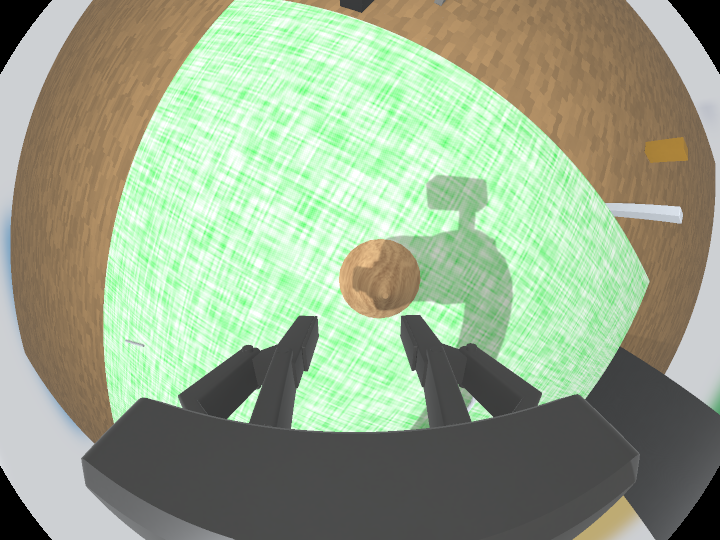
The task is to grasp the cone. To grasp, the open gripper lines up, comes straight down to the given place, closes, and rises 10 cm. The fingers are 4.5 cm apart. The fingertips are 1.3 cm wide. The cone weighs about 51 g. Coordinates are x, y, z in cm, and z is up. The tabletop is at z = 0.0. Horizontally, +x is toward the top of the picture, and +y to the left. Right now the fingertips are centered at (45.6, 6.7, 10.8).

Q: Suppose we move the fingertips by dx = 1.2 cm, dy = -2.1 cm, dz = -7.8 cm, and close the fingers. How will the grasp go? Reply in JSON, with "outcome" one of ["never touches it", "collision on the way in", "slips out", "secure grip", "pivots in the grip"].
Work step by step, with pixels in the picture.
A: Open fingertips: (357, 273) and (411, 273)
Their height above the table: 3.1 cm
Way in: clear.
The fingers overlap it by 1.2 cm from their tips.
They meet a corner or a slope.
That's too steep for friction to hold.
Answer: {"outcome": "slips out"}
